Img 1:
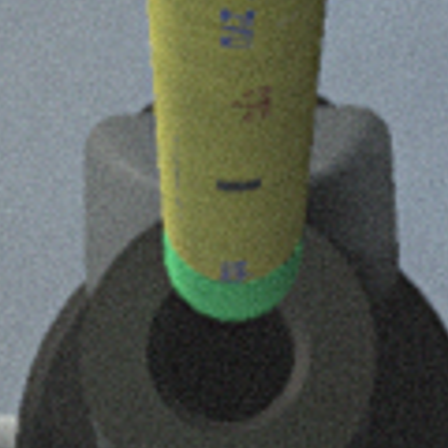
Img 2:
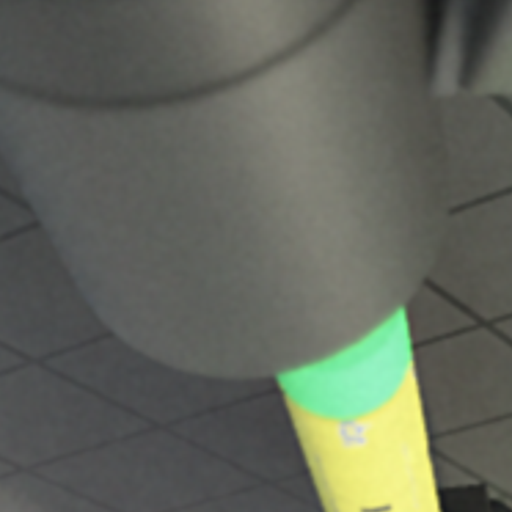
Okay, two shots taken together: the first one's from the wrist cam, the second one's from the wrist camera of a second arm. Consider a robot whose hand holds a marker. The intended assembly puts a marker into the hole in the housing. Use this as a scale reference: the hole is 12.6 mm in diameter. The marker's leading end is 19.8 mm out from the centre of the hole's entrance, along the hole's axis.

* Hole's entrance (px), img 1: [228, 348]
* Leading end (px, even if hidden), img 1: [233, 253]
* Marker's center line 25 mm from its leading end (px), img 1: [234, 159]
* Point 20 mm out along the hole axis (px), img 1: [225, 286]
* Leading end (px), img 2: [326, 297]
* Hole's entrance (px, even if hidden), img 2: [252, 192]
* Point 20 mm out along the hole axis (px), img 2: [292, 311]
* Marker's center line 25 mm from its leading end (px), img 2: [356, 409]
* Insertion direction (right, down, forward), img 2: [-0.20, -0.57, -0.80]
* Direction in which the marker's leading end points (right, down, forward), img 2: [-0.19, -0.56, -0.81]
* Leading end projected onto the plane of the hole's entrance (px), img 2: [291, 178]
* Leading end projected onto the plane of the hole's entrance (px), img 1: [235, 317]
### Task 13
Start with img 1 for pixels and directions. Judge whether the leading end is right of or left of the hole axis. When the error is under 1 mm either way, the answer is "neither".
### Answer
neither
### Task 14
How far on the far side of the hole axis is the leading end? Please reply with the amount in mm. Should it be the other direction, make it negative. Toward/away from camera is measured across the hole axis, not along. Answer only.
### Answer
2.9
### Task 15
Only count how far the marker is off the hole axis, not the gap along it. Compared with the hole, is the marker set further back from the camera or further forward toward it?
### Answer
Further back
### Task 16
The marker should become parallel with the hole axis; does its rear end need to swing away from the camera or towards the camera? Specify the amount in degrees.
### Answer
0.8° away
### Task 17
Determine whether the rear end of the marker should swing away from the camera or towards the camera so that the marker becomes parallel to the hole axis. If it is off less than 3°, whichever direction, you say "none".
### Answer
none
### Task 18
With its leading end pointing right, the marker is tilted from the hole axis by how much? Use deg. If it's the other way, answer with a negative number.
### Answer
-0.8
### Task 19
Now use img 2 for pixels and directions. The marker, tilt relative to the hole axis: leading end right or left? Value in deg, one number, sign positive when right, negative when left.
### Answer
0.6
